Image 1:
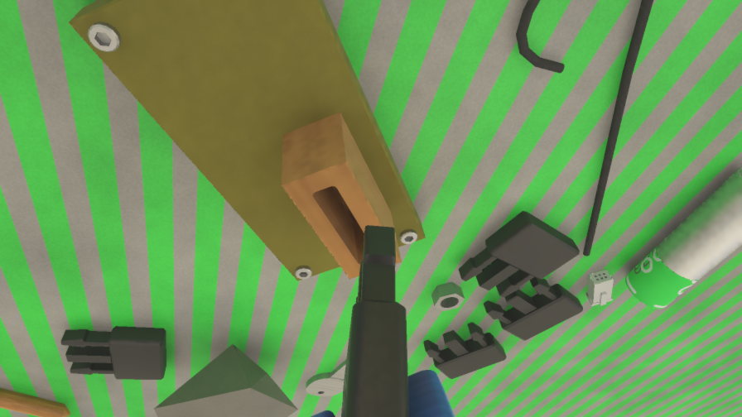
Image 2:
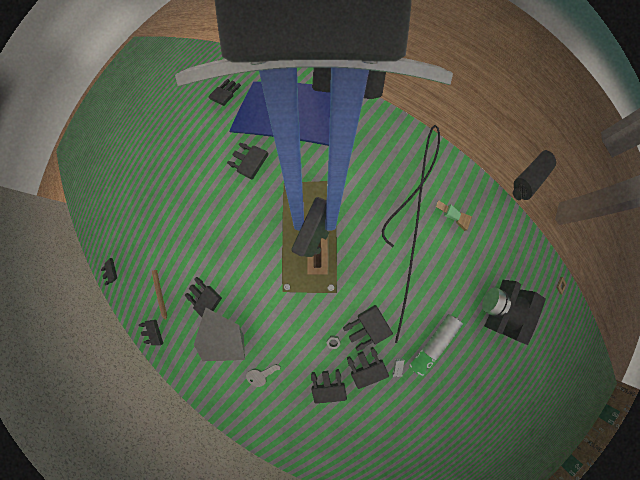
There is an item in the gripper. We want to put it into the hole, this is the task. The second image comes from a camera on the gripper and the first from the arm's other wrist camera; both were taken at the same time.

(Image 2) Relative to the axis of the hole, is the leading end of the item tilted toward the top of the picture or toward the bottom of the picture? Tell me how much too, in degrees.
down, 1°
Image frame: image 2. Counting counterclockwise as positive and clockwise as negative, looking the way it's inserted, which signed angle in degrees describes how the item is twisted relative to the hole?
-26°
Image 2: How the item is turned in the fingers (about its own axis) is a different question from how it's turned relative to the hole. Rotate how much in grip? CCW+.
+26°
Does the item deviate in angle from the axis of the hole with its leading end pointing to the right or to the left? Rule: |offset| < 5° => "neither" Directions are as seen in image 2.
right
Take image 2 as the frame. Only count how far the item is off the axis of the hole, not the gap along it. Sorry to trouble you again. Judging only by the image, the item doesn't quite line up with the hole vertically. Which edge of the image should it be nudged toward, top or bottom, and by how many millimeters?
Bottom, 9.9 mm
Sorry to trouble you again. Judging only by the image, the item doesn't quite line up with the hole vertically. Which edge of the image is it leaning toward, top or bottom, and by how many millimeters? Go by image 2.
Top, 9.9 mm
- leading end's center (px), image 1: [373, 269]
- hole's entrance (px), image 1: [348, 228]
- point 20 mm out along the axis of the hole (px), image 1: [354, 286]
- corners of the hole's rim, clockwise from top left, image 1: [311, 193], [334, 184], [379, 258], [359, 265]
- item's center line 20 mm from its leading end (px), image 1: [370, 353]
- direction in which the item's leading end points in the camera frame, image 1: [0.03, -0.72, 0.70]
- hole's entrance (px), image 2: [317, 248]
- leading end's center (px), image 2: [324, 234]
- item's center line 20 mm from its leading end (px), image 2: [317, 230]
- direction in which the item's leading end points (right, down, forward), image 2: [0.28, 0.11, 0.95]
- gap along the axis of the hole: 24.4 mm
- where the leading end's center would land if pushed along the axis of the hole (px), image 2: [326, 237]
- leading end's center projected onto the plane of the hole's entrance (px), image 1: [361, 196]
